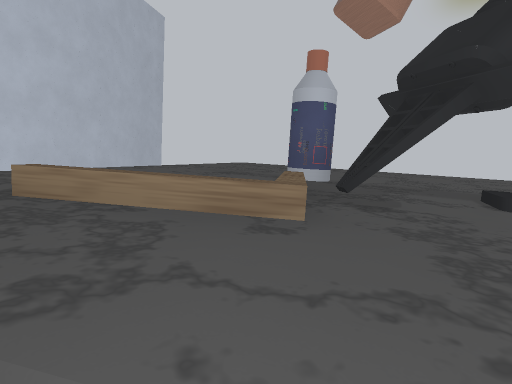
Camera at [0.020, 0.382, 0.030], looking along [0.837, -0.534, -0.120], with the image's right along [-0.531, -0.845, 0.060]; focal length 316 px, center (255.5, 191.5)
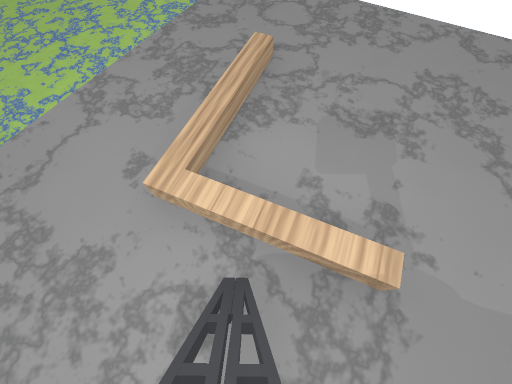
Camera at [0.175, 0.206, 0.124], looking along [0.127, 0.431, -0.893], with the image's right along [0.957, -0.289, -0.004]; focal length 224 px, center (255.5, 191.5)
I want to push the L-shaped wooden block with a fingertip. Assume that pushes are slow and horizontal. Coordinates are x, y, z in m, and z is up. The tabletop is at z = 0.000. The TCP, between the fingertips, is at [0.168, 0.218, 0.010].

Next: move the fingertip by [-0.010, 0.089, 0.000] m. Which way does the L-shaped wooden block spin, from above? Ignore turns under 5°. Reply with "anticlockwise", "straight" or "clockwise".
clockwise
